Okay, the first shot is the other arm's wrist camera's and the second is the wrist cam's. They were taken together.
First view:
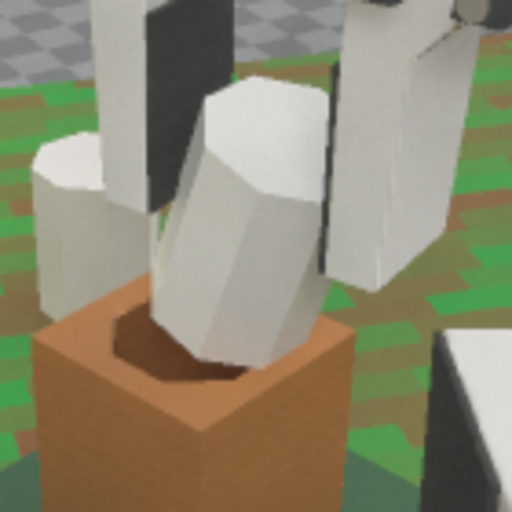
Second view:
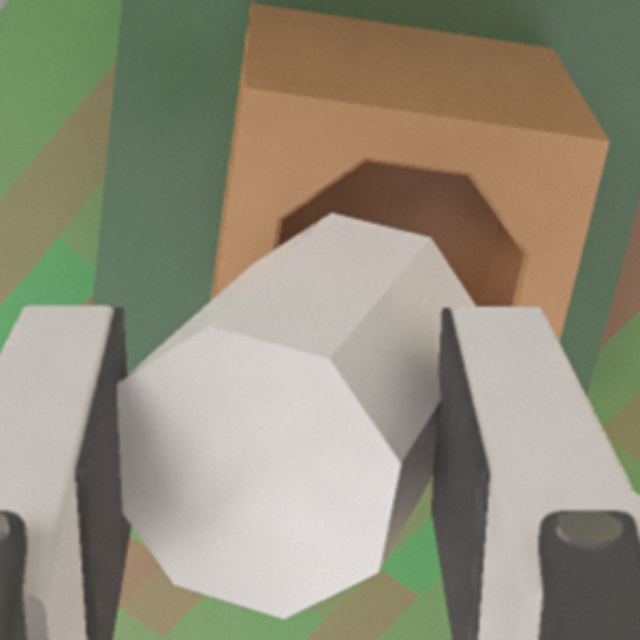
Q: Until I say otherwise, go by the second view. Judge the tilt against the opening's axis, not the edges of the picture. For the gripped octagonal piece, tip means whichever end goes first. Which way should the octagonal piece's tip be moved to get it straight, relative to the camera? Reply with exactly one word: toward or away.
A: toward
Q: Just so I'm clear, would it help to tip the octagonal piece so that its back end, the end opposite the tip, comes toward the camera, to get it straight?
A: No
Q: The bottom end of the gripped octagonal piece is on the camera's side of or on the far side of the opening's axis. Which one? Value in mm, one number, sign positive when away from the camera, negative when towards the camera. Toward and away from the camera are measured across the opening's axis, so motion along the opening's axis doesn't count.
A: 4
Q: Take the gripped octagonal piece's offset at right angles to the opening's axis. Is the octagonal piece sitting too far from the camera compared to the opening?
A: Yes
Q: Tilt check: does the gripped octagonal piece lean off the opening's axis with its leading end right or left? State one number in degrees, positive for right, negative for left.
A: 18
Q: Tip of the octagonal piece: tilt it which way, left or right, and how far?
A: 18° to the left
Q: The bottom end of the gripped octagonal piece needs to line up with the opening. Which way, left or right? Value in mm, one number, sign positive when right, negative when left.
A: 5
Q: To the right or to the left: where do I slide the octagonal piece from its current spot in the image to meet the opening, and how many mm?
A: To the right, 5 mm
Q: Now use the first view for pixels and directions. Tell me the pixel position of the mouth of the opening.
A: (194, 333)
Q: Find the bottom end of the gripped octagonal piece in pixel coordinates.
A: (228, 305)
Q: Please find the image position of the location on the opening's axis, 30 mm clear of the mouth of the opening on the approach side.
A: (195, 177)
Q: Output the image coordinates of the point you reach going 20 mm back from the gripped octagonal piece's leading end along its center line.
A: (260, 221)
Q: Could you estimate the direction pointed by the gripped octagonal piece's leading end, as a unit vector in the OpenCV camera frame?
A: [-0.24, 0.60, 0.76]
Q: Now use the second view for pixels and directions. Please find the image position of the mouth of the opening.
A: (394, 285)
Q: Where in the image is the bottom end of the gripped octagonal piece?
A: (360, 340)
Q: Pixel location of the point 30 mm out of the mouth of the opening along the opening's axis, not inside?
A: (414, 402)
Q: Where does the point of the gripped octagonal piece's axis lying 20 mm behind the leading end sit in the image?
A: (305, 406)
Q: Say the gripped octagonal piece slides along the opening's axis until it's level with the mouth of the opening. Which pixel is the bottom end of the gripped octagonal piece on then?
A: (358, 322)
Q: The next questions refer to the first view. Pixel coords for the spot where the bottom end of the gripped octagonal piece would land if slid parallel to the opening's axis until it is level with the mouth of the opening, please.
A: (228, 329)
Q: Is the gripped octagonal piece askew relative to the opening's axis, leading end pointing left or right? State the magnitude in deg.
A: 14° left
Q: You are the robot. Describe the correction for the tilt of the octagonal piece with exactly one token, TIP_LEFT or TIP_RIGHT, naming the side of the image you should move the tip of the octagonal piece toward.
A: TIP_RIGHT
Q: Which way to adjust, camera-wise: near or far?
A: Near.
